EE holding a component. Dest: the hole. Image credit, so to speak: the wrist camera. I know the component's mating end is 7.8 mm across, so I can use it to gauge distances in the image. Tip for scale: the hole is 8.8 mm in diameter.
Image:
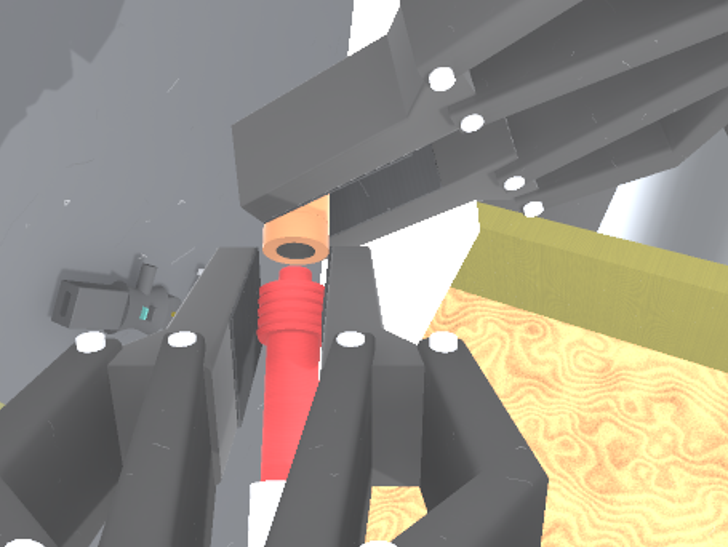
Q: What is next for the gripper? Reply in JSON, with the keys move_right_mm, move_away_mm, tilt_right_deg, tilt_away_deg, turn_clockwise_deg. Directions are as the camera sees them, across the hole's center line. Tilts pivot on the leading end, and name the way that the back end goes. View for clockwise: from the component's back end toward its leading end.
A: {"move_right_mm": -0.1, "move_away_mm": -0.1, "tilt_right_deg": 0, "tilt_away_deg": 0, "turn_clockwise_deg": 0}
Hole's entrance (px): (295, 251)
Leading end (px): (295, 272)
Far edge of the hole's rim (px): (295, 258)
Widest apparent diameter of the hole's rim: 37 px
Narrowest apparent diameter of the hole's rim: 16 px
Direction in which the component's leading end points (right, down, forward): [0.00, -0.93, 0.36]
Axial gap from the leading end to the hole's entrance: 5.4 mm
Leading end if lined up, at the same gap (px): (295, 272)
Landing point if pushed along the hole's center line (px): (296, 251)
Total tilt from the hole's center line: 0 degrees
